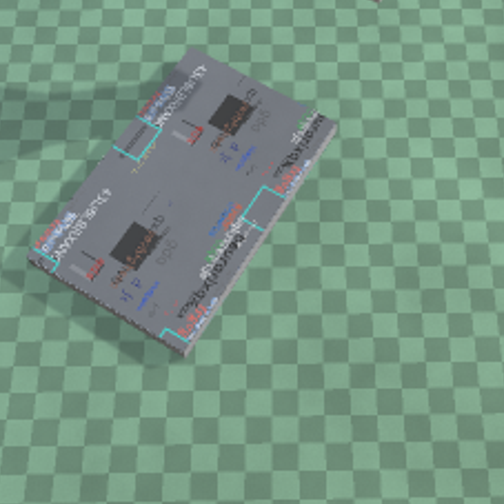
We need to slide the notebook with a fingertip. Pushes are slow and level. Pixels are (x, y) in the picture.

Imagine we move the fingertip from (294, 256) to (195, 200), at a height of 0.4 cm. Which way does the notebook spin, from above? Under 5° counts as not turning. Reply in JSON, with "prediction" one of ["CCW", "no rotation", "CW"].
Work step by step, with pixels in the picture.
In the picture, it goes mostly left.
The center of mass is at (188, 191).
The push's line passes through the center of mass.
Pushing left, through the center of mass, slides it with almost no turn.
Answer: {"prediction": "no rotation"}
